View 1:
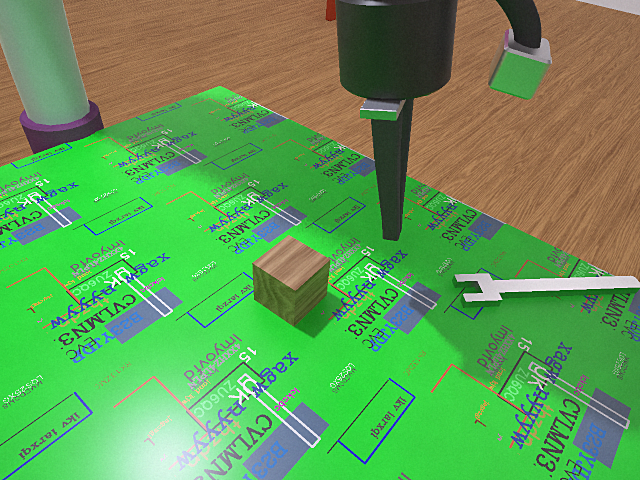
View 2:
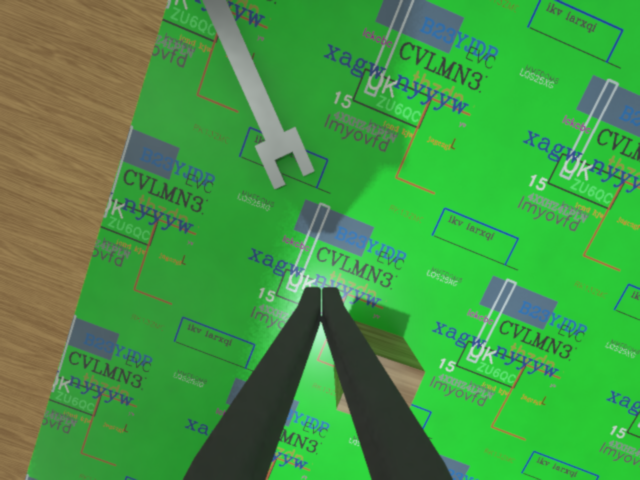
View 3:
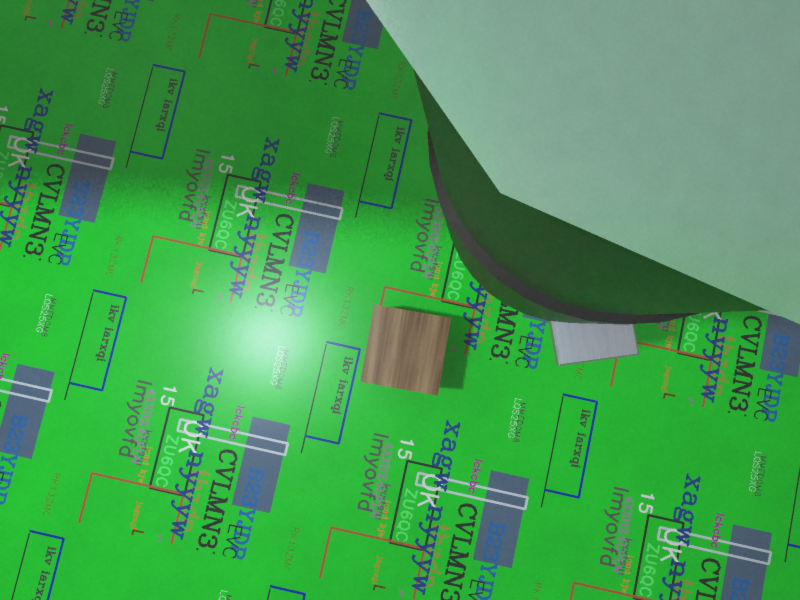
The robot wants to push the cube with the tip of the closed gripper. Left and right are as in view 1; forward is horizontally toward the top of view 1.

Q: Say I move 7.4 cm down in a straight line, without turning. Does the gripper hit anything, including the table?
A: Yes
